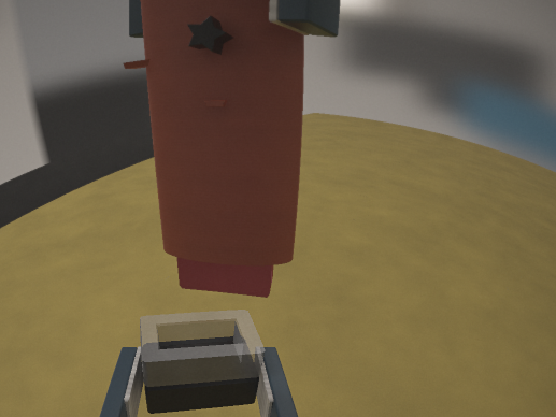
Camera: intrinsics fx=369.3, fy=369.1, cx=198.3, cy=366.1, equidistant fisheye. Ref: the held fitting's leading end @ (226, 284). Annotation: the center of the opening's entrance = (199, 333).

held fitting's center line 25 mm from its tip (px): (225, 186)
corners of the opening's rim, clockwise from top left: (157, 324), (235, 319), (243, 342), (159, 348)
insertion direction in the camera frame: [-0.02, 0.73, 0.68]
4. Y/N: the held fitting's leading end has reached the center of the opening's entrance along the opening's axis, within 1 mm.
no
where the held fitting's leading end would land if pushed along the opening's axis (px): (221, 353)
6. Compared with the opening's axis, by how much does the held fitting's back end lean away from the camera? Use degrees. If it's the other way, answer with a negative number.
-1
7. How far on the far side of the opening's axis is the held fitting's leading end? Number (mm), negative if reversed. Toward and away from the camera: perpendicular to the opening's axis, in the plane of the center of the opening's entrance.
-8.9
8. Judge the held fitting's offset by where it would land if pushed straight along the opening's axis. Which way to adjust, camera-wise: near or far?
Far.
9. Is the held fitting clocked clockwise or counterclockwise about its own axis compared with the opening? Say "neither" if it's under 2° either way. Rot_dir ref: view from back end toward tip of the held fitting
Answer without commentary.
clockwise
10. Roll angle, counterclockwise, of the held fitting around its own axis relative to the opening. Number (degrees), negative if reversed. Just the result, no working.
-23
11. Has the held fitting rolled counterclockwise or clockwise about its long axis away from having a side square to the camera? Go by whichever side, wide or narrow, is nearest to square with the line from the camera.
clockwise
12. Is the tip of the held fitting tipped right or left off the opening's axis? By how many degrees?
4° right
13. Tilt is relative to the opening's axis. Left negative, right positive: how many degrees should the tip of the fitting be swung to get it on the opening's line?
-4°
